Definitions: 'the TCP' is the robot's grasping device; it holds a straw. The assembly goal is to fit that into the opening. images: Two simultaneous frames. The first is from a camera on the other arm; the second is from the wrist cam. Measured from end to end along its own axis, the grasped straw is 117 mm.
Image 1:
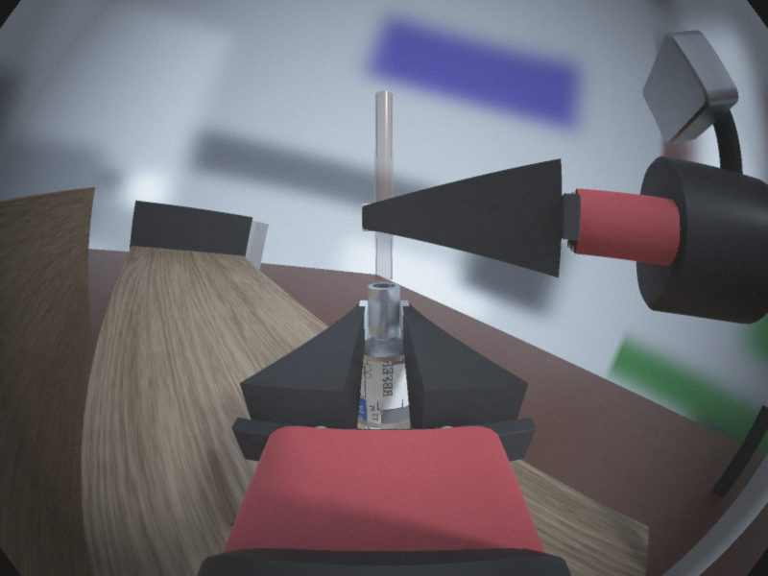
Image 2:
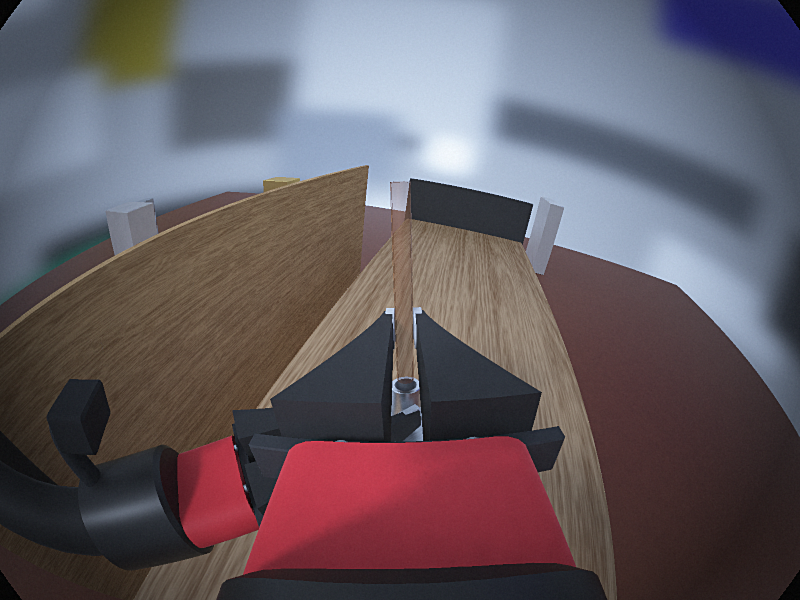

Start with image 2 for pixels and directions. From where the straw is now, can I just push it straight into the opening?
Yes. It's lined up and straight, so push it straight in.

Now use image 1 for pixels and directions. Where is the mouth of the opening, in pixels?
(383, 285)

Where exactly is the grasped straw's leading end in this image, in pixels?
(383, 278)

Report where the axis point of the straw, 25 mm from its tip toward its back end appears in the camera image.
(383, 237)

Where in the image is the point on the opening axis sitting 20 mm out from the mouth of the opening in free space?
(383, 252)

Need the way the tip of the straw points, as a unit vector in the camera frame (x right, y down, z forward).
[0.00, 0.98, 0.21]

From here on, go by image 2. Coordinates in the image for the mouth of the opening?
(405, 384)

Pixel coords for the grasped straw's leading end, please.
(405, 379)

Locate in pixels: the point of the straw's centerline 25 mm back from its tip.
(404, 344)

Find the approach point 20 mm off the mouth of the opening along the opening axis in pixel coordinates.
(404, 357)

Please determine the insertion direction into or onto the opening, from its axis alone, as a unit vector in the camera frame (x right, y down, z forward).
[0.03, 0.95, 0.32]

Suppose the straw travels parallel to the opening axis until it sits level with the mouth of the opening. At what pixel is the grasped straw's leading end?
(405, 384)

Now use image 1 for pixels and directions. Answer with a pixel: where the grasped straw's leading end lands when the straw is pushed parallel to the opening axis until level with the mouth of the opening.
(383, 285)
